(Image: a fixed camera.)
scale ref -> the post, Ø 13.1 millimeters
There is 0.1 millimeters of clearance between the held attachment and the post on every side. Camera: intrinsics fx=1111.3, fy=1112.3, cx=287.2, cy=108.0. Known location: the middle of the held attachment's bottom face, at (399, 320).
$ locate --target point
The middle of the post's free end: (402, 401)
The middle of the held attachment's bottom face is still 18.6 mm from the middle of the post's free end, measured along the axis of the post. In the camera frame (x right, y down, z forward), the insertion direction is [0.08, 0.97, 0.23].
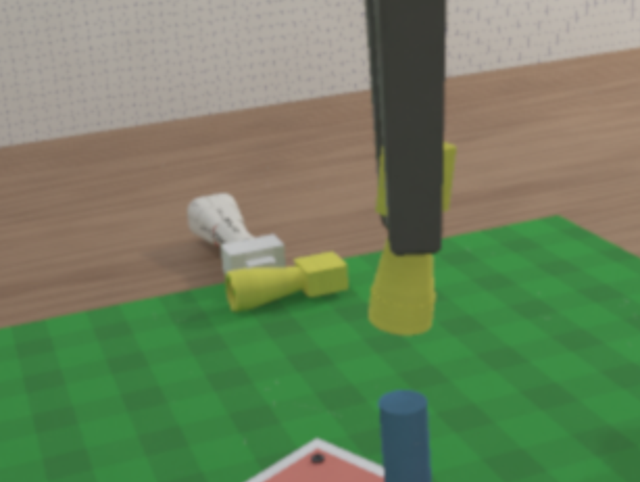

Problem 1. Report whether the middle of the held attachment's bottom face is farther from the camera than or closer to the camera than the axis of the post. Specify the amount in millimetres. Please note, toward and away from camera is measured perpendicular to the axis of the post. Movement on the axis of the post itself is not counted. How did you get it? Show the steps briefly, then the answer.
Bottom at (399, 320), post at (402, 401)
Gap along the axis ≈ 18.6 mm
Pushed straight on, it lands at (403, 381)
Its miss has a component of 19.8 px farther from the camera
Scale that way ≈ 1.78 px/mm
Offset = 19.8 / 1.78 = 11.1 mm
So: farther, 11.1 mm
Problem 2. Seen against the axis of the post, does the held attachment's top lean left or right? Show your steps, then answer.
Bottom at (399, 320)
10 mm back along its center line: (403, 287)
If it were straight, that would be at (397, 286)
The difference has a component of 5.8 px right
At about 3.68 px/mm, that's 5.8 / 3.68 = 1.6 mm
Its top leans asin(1.6 / 10) = 9° that way, so its bottom points left
So: right
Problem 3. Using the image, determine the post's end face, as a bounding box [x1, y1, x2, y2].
[378, 390, 427, 414]
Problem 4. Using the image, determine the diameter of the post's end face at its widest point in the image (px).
49 px
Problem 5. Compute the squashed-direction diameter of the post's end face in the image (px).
24 px
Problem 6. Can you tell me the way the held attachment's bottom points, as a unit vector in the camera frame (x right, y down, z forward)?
[-0.08, 0.96, 0.28]
